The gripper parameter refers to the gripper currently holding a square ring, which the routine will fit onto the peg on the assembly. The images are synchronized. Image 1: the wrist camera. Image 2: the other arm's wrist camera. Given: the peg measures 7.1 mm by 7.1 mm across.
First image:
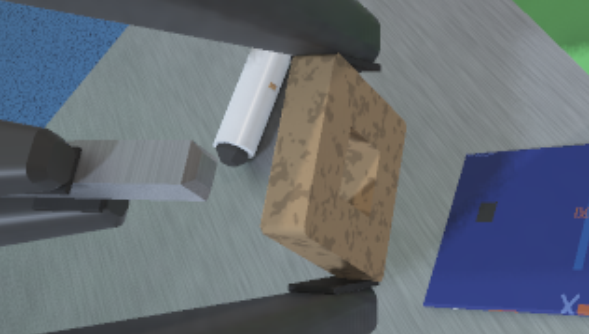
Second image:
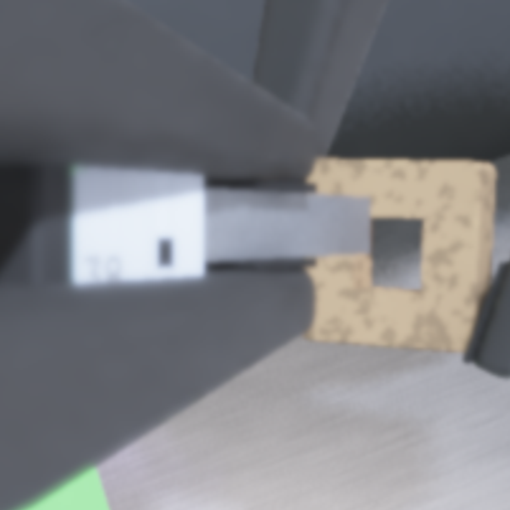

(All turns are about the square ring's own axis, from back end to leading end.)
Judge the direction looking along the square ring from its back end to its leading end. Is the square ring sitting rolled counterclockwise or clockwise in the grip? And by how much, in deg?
20 degrees clockwise
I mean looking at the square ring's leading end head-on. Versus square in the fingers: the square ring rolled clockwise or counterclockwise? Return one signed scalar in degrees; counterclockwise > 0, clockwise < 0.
20
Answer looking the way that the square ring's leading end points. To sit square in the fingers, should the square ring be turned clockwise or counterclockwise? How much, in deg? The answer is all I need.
20 degrees counterclockwise
